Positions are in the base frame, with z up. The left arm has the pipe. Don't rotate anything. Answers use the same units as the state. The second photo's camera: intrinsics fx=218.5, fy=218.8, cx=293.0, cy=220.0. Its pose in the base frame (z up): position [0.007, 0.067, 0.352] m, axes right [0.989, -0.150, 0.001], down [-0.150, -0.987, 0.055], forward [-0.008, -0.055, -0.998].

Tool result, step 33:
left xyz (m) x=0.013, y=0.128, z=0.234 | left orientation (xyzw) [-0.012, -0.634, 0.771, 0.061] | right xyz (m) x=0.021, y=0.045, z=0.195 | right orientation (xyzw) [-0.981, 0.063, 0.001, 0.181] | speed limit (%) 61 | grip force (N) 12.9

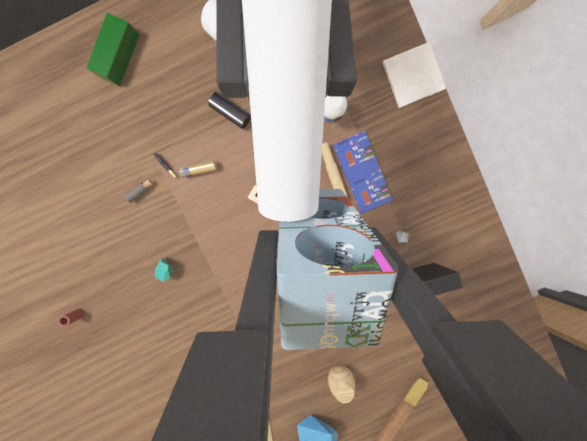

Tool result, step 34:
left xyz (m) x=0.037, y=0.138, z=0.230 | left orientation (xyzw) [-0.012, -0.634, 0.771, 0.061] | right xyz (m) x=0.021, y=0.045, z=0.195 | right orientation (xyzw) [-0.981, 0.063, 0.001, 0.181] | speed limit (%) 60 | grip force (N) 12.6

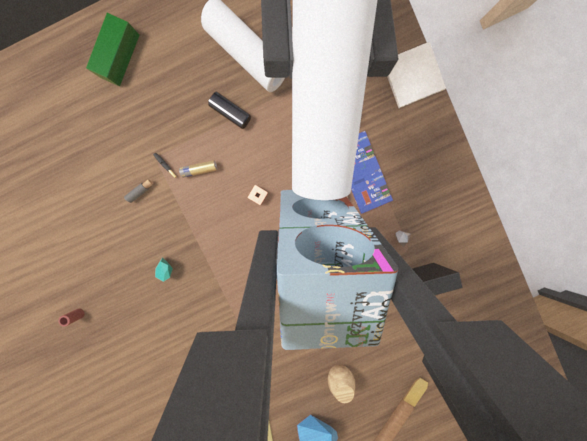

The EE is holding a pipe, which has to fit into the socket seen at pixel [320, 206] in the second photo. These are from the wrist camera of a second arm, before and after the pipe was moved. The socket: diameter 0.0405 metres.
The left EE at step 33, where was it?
x=0.013, y=0.128, z=0.234
